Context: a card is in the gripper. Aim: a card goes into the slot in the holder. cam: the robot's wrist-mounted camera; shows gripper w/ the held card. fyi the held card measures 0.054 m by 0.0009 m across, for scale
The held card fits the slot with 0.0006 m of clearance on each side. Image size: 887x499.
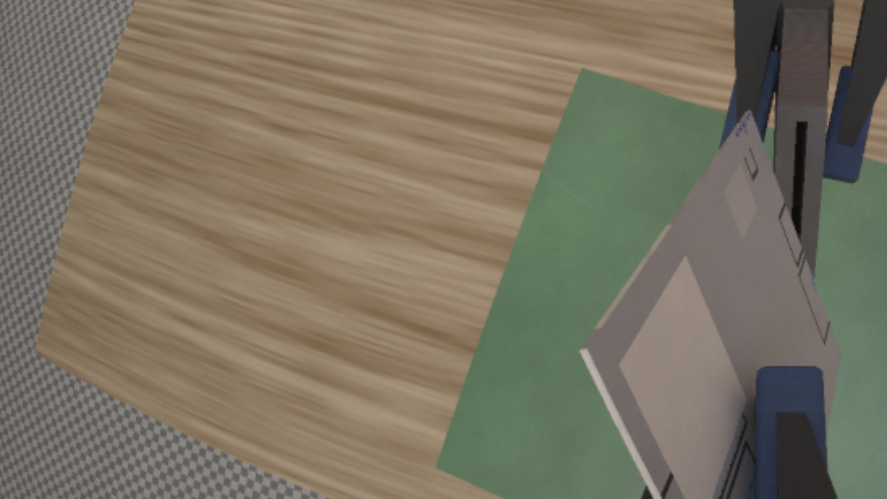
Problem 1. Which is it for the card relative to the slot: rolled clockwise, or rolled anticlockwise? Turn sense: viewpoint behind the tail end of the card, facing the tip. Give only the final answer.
anticlockwise
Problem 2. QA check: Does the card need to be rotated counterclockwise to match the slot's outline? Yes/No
No
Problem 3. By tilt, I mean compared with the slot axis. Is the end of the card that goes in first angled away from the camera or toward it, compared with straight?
away
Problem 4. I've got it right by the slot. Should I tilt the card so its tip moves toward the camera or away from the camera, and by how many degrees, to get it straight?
Tip toward the camera, 21°
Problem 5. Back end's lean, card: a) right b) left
b
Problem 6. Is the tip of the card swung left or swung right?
It's swung right.
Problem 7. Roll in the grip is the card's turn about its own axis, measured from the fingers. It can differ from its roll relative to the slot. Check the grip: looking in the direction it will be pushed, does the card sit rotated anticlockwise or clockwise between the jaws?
It sits rotated anticlockwise between the jaws.
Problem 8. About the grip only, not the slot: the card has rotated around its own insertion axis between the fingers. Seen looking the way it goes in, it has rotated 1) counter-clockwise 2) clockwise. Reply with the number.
1
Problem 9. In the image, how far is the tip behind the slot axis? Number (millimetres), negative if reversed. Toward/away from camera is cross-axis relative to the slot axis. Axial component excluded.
-9
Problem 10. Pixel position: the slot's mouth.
(796, 224)
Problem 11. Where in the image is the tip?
(796, 239)
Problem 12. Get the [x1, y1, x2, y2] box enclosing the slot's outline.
[786, 122, 807, 308]
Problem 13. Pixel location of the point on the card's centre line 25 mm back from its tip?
(775, 299)
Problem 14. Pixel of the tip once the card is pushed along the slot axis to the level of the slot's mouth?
(798, 194)
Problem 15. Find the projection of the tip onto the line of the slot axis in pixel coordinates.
(794, 268)
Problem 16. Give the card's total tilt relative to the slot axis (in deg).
22
